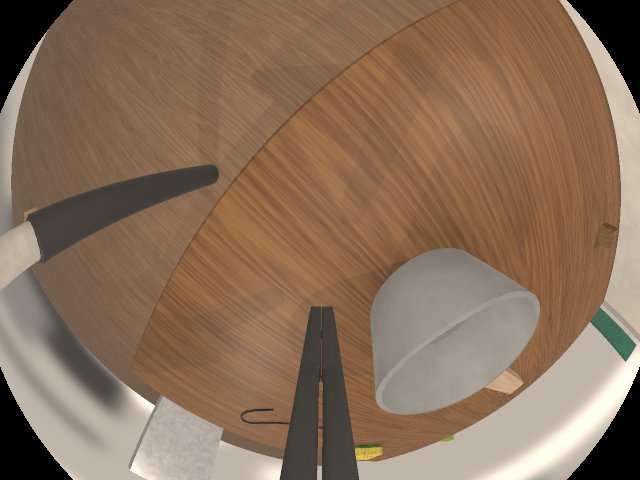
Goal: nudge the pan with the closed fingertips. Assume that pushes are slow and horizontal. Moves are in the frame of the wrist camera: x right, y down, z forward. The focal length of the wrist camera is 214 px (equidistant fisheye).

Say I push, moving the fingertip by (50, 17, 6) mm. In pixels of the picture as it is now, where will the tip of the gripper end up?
(406, 334)

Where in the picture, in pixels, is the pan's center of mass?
(451, 333)

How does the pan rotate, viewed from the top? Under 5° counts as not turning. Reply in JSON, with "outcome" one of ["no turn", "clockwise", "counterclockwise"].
{"outcome": "no turn"}

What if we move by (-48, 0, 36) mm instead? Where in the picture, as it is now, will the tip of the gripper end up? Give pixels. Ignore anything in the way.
(252, 295)

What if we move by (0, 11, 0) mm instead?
(321, 335)

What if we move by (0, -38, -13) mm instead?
(322, 241)

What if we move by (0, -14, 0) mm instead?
(321, 288)

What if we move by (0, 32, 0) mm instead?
(321, 366)
